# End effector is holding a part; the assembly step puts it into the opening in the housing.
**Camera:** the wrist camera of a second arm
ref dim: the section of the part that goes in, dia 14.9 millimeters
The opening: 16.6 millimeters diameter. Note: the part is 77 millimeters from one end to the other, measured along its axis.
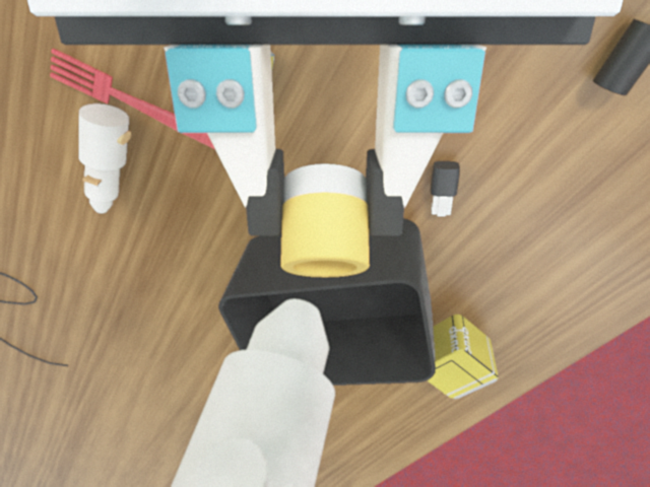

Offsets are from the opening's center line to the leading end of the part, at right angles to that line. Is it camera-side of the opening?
Yes.

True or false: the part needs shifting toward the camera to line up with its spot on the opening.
False

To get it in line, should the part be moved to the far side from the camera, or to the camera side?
To the far side from the camera, 20 mm.

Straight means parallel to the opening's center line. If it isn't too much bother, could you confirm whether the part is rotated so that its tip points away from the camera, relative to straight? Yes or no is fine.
Yes

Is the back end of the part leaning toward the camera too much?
Yes

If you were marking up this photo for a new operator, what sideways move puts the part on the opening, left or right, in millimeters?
Right, 5 mm

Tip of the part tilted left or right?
Right

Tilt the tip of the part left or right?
Left
